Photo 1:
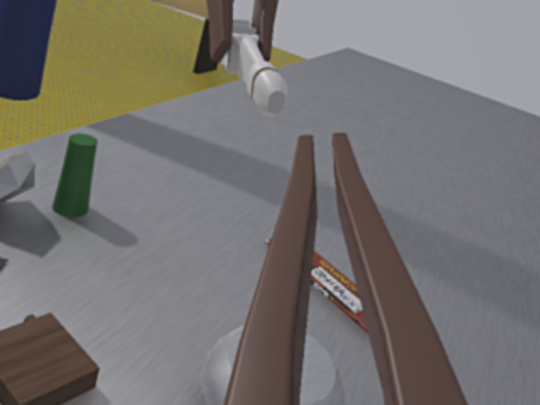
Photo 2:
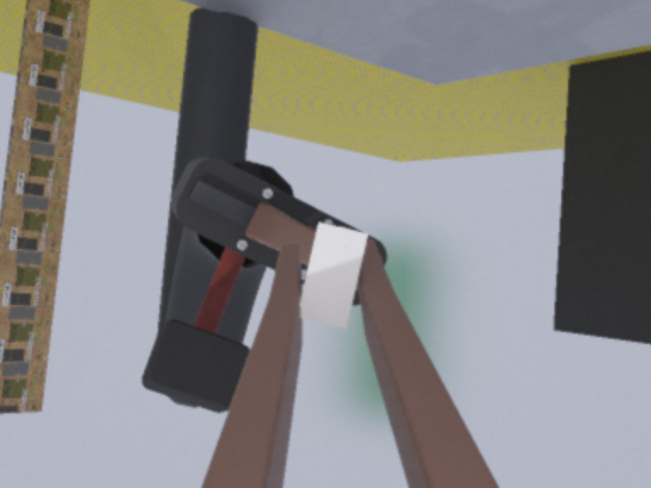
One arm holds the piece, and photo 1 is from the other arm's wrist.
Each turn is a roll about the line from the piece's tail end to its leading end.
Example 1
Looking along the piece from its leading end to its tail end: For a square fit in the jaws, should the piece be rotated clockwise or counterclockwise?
Clockwise
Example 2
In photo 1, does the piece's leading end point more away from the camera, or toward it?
Toward
